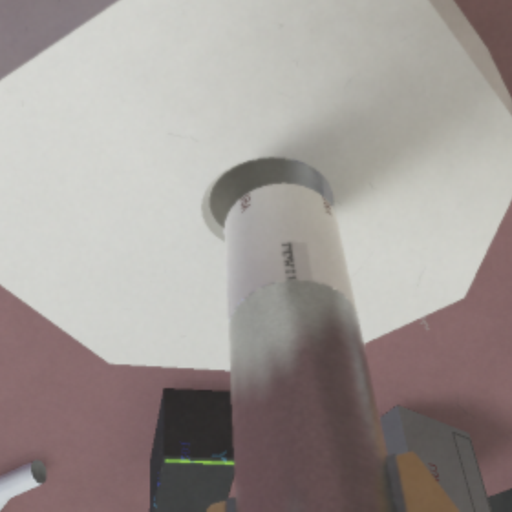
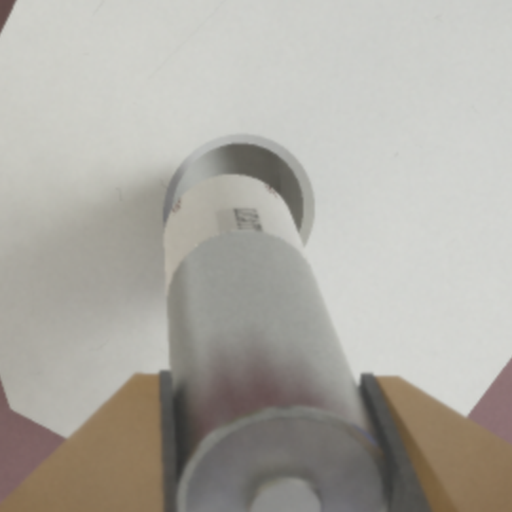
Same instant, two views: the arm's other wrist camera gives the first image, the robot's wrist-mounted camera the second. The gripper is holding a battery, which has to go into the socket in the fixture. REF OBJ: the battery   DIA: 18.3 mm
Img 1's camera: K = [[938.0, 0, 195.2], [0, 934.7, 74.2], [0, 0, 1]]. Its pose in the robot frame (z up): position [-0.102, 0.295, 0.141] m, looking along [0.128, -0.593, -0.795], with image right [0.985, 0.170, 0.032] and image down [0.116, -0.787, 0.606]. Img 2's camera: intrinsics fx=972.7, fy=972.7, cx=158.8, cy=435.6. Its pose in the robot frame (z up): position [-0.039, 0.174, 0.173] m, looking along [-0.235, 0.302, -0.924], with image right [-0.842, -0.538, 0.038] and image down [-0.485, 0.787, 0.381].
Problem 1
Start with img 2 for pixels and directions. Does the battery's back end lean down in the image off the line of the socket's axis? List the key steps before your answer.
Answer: Leading end at (228, 238)
50 mm back along its center line: (265, 414)
If it were straight, that would be at (284, 341)
The difference has a component of 74.9 px down in the image
At about 9.95 px/mm, that's 74.9 / 9.95 = 7.5 mm
Its back end leans asin(7.5 / 50) = 9° that way, so its leading end points up in the image
Final answer: yes
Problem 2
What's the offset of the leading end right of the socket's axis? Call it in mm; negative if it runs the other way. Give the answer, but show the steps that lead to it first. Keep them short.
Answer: Leading end at (228, 238), socket at (239, 213)
Gap along the axis ≈ 7.9 mm
Pushed straight in, it lands at (223, 227)
Its miss has a component of 15.5 px left
Scale that way ≈ 6.73 px/mm
Offset = 15.5 / 6.73 = 2.3 mm
Final answer: -2.3
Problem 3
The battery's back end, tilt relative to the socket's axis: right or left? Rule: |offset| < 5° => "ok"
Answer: ok
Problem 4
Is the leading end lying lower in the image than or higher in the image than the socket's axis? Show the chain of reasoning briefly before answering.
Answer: Leading end at (228, 238), socket at (239, 213)
Gap along the axis ≈ 7.9 mm
Pushed straight in, it lands at (223, 227)
Its miss has a component of 14.5 px down in the image
Scale that way ≈ 6.81 px/mm
Offset = 14.5 / 6.81 = 2.1 mm
Final answer: lower
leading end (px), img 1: (280, 228)
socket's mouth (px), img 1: (267, 206)
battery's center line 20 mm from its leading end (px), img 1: (292, 315)
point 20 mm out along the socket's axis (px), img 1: (279, 299)
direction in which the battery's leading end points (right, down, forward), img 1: [0.00, -0.48, 0.88]
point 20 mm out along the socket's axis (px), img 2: (256, 239)
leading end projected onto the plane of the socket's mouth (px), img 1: (275, 193)
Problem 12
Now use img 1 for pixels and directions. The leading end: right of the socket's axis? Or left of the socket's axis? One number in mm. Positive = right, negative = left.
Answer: 1.7
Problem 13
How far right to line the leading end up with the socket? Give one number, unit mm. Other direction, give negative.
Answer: -1.7
